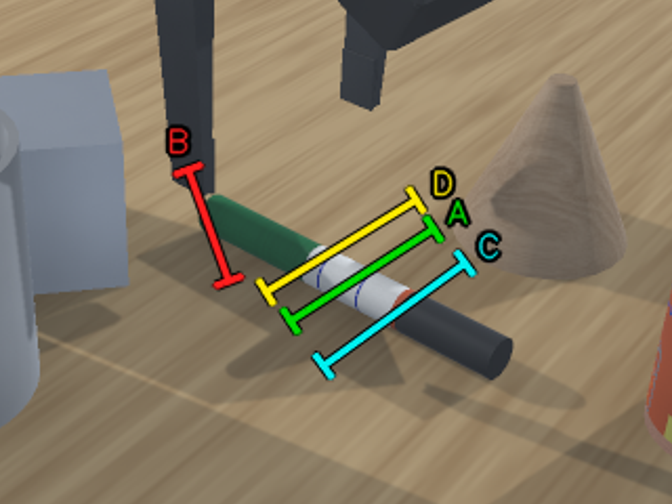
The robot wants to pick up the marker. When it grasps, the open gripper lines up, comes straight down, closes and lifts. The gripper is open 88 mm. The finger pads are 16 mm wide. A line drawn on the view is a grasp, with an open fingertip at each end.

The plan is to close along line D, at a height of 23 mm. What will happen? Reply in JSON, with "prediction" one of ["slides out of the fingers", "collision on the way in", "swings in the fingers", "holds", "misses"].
{"prediction": "misses"}
